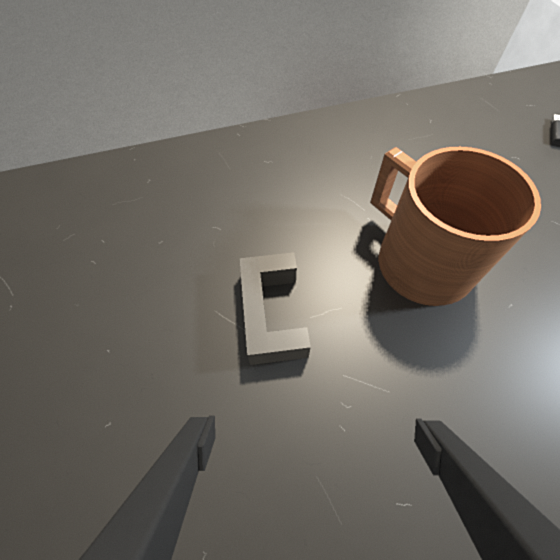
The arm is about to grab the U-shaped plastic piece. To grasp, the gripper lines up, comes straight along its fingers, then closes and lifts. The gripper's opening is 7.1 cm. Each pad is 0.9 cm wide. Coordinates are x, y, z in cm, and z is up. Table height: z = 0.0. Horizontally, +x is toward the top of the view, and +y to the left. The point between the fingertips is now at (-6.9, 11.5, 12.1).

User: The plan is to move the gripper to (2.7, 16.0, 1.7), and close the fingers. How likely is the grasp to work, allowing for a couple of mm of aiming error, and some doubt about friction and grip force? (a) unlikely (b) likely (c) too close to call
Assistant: b

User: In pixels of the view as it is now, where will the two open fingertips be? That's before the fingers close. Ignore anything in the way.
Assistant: (191, 308) and (286, 308)

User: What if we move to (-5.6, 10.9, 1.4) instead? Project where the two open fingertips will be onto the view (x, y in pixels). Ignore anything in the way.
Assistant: (255, 427) and (366, 429)

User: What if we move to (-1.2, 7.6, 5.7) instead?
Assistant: (307, 338) and (428, 339)

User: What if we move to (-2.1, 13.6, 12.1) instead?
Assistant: (177, 305) and (343, 307)

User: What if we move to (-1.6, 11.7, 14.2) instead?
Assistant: (214, 269) and (401, 270)

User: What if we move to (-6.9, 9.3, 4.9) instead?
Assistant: (280, 445) and (414, 447)

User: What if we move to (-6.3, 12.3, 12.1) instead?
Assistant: (196, 409) and (390, 412)

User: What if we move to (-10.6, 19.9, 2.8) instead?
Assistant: (83, 525) and (215, 528)

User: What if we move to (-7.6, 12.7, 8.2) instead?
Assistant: (201, 454) and (362, 456)
